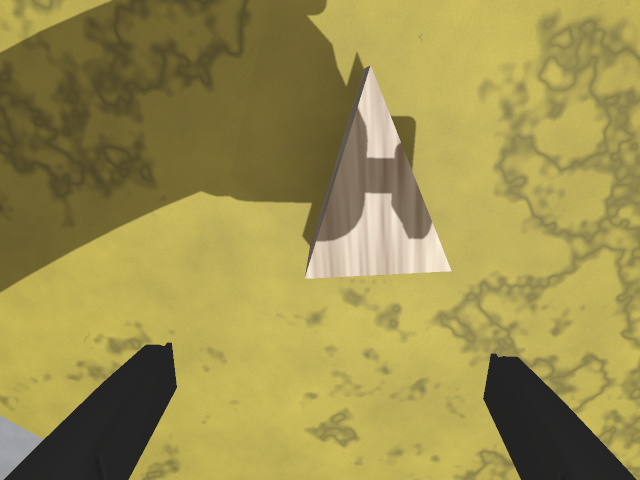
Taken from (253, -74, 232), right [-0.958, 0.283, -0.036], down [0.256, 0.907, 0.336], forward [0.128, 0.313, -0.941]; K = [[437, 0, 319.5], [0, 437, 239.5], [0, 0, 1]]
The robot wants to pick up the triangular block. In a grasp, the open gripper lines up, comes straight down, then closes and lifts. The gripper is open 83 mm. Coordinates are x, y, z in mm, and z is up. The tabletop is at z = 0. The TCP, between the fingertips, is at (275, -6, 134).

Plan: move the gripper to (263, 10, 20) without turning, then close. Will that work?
Yes.
